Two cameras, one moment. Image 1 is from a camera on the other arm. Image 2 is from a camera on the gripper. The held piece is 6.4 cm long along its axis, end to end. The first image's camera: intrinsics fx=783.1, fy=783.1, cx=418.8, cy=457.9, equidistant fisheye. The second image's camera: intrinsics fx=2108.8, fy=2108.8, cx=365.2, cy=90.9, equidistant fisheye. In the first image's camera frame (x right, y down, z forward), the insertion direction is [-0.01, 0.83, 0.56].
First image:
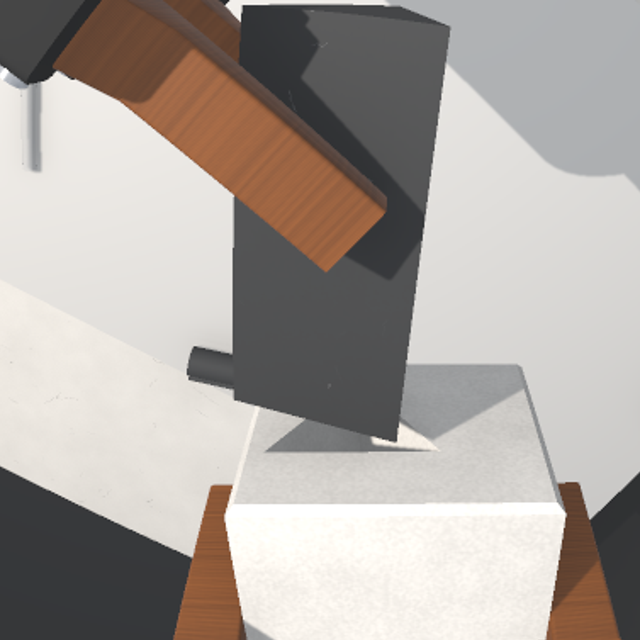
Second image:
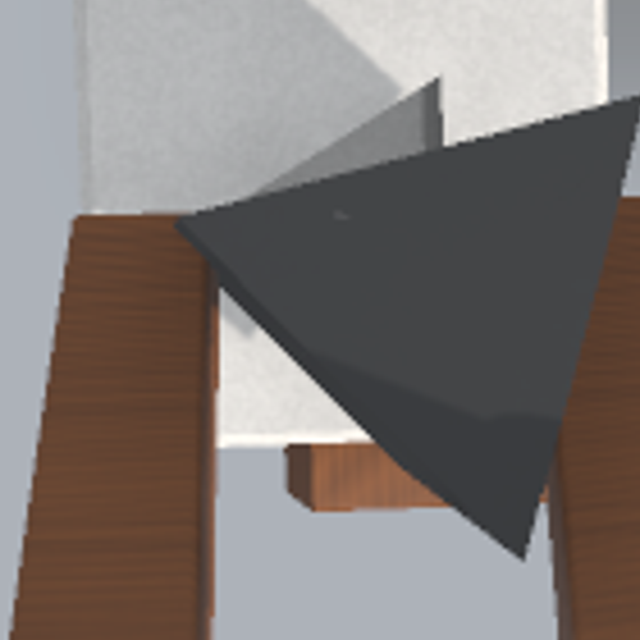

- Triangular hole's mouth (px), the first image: (353, 425)
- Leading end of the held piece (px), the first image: (330, 395)
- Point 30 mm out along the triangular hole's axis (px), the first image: (348, 263)
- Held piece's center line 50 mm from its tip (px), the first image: (354, 106)
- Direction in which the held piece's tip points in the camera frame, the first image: [-0.12, 0.79, 0.60]
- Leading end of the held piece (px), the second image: (353, 288)
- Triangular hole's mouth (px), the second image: (353, 240)
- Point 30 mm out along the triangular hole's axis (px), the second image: (367, 274)
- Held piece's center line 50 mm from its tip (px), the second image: (422, 290)
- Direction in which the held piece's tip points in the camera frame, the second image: [-0.10, 0.09, 0.99]
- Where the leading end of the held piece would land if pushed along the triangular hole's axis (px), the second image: (351, 281)
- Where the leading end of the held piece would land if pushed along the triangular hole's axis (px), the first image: (332, 424)
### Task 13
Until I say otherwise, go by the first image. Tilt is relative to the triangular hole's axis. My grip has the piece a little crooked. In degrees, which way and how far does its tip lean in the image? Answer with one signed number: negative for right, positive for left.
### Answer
6°
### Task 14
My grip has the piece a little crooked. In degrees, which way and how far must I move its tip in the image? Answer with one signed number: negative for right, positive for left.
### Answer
-6°
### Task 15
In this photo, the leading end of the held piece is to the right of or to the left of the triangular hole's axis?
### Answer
Left
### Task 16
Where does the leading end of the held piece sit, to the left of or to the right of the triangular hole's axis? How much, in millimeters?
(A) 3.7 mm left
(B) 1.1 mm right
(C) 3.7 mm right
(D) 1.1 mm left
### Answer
A
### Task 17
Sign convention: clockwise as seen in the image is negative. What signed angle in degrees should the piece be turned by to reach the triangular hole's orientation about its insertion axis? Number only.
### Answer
17
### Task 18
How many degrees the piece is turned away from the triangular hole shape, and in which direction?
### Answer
17° clockwise
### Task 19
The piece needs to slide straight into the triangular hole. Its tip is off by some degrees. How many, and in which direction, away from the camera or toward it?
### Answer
4 degrees, away from the camera.
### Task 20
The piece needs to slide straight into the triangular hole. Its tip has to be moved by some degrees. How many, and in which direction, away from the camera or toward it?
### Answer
4 degrees, toward the camera.
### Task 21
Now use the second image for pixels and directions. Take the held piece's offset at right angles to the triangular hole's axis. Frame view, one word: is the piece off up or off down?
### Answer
down
